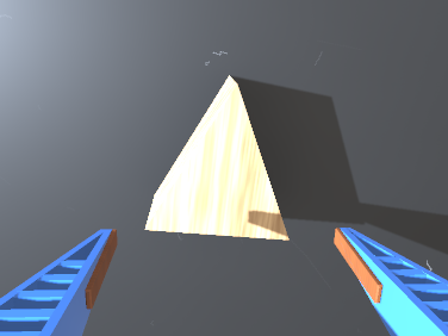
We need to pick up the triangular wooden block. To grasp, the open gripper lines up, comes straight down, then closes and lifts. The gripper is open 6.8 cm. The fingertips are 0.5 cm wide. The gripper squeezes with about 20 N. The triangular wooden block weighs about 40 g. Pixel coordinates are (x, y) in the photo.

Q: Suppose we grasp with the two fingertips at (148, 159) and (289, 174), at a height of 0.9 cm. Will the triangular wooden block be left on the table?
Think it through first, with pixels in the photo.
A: Way in: clear.
The fingers overlap it by 2.5 cm from their tips.
Width at the pads: 4.3 cm
Once gripped, the pads press on it about 25° from head-on.
Weight: about 40 g
Center of mass: (221, 173), 0.1 cm horizontally from the middle of where it's gripped
The pads can hold that.
Answer: No
